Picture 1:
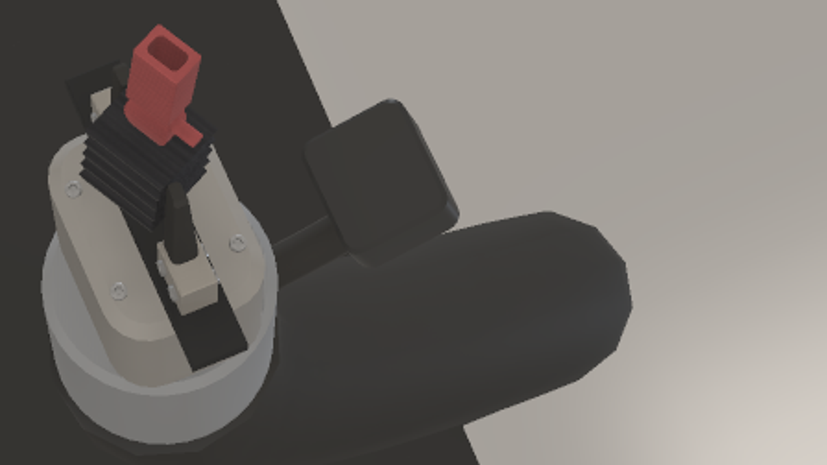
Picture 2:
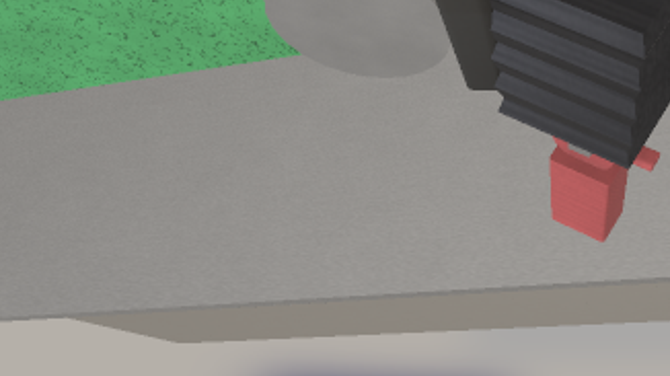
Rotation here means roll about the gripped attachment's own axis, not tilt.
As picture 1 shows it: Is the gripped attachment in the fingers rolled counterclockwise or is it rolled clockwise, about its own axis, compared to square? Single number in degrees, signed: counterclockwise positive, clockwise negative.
28
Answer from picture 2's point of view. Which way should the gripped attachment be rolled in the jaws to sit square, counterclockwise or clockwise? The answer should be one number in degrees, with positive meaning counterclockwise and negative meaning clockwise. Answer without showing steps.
28
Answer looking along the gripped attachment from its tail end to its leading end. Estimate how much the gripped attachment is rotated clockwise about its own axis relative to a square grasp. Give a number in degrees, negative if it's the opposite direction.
28
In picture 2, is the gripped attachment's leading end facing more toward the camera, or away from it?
Away
